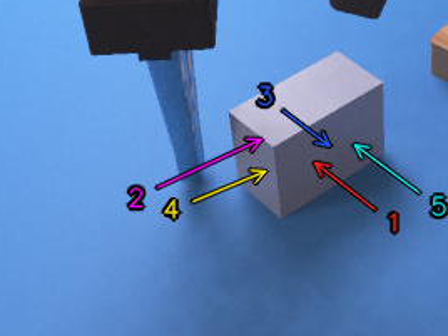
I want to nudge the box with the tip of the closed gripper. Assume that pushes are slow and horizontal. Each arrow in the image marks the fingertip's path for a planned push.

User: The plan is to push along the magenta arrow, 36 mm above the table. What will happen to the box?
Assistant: It slides along with almost no turn.
